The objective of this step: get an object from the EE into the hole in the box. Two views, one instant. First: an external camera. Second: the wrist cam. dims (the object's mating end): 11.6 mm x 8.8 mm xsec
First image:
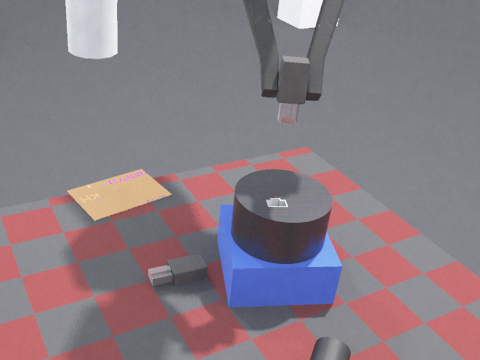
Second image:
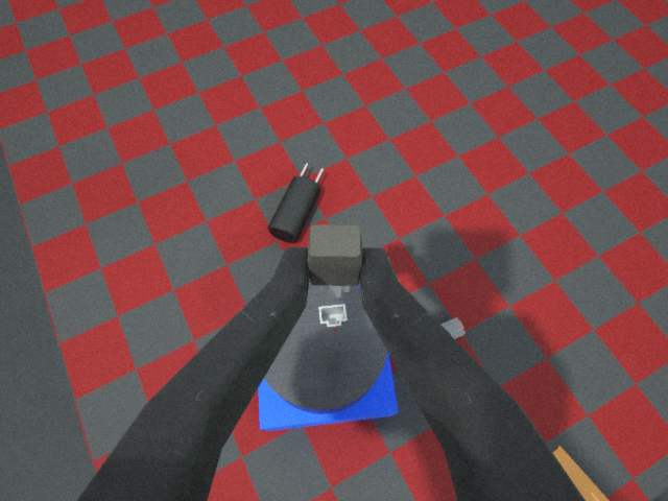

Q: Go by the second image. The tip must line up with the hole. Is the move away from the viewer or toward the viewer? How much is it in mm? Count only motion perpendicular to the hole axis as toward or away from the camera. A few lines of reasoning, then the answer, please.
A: The second image: tip at (334, 284), hole at (332, 313)
The first image: tip at (286, 121), hole at (276, 203)
Let g be the gap along the axis, d the offset away from the second image's camera, and s the offset to the right in the second image
s ≈ 0.8 mm
In the second image it looks 11.7 mm out along the axis: 0.27 g + 0.96 d - 0.01 s = 11.7
In the first image it looks 53.1 mm out along the axis: 0.84 g - 0.53 d - 0.09 s = 53.1
Solving: g = 60.3 mm, d = -4.8 mm
Final answer: away, 4.8 mm
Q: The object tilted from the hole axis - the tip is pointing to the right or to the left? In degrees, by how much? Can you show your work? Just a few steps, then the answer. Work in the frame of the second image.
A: Tip at (334, 284)
30 mm back along its center line: (334, 254)
If it were straight, that would be at (334, 254)
The difference has a component of 0.0 px to the right
At about 2.95 px/mm, that's 0.0 / 2.95 = 0.0 mm
Its rear end leans asin(0.0 / 30) = 0° that way
Final answer: 0 deg
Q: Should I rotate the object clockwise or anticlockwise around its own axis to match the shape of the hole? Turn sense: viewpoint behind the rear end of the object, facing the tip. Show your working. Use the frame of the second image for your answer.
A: Across its tip, its midline runs from (320, 284) to (349, 284)
Matched to the hole, that would run from (320, 285) to (349, 282)
So it's rolled about 7° clockwise
Final answer: anticlockwise
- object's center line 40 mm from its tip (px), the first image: (295, 61)
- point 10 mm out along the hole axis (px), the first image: (278, 191)
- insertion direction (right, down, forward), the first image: [-0.09, 0.85, 0.51]
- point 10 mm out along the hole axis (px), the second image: (332, 308)
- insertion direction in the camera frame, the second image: [0.00, 0.40, 0.91]
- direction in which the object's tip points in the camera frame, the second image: [0.00, 0.40, 0.91]
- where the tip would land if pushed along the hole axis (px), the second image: (334, 322)
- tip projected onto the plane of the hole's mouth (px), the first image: (275, 199)
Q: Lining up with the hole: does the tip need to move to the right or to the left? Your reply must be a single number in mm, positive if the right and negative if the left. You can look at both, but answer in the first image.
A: 1.5
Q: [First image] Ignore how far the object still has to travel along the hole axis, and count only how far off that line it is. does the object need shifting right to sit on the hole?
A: yes
